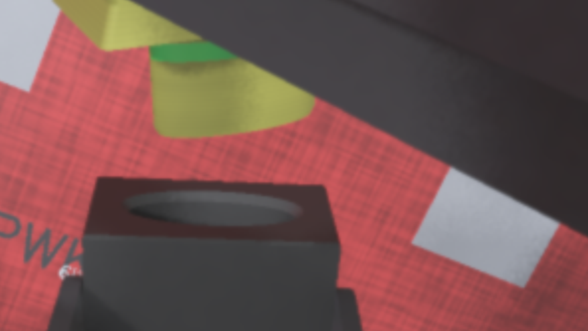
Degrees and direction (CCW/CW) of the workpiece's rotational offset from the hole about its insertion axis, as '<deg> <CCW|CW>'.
21 CCW
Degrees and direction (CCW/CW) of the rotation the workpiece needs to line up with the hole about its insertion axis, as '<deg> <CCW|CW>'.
21 CW
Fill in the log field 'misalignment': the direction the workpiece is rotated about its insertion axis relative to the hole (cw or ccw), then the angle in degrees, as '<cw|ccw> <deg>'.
ccw 21
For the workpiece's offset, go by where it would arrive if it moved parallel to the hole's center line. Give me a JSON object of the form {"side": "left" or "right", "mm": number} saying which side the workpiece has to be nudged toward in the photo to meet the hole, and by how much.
{"side": "left", "mm": 2.4}
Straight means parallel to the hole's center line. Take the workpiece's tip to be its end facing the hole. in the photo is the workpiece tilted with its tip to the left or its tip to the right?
right
